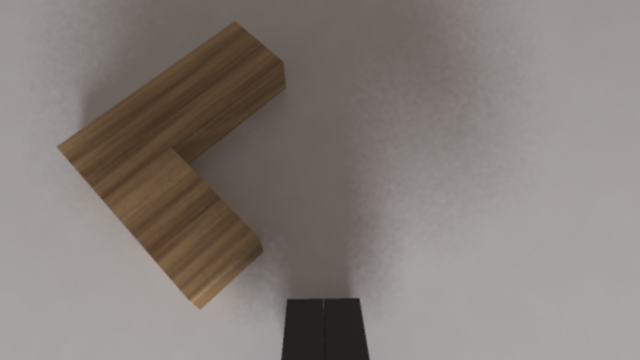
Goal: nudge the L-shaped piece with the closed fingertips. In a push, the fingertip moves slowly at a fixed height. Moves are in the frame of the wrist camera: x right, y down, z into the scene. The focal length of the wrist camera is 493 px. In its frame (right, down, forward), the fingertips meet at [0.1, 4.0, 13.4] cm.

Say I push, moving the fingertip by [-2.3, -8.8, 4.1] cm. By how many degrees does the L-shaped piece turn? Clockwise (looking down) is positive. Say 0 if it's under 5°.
-24

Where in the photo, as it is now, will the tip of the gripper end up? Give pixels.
[257, 44]
